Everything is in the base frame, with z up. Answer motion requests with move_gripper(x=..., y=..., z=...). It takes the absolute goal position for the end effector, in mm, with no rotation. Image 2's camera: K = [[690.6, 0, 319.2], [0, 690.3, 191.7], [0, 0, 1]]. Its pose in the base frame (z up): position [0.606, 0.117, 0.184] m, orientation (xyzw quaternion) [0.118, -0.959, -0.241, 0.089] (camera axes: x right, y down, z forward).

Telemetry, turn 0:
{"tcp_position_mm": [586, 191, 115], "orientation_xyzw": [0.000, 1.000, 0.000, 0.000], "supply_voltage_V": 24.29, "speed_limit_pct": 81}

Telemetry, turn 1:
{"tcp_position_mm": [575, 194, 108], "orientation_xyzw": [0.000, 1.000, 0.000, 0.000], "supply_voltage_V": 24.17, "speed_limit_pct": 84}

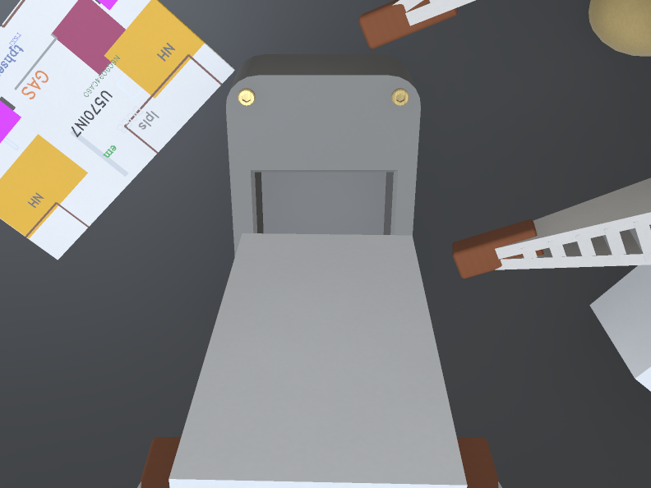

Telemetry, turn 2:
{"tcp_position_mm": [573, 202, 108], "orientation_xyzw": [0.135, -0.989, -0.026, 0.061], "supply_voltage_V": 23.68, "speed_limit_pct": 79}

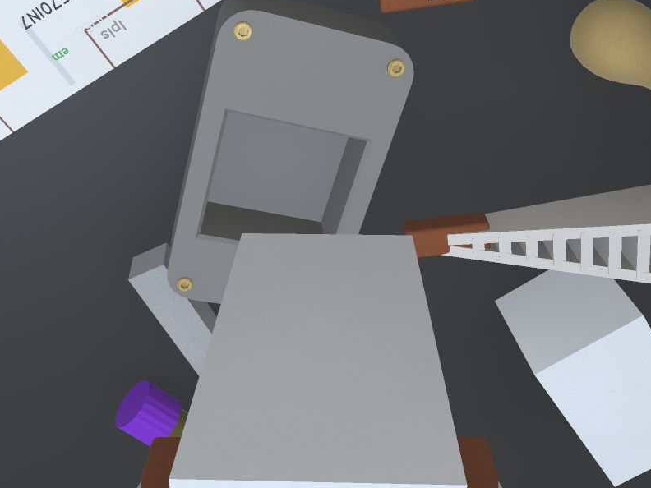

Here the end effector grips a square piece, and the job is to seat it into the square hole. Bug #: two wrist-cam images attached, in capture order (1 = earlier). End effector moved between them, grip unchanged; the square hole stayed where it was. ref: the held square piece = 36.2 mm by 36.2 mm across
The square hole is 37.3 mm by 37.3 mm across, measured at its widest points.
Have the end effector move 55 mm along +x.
move_gripper(x=628, y=202, z=108)
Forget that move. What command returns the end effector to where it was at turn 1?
move_gripper(x=575, y=194, z=108)
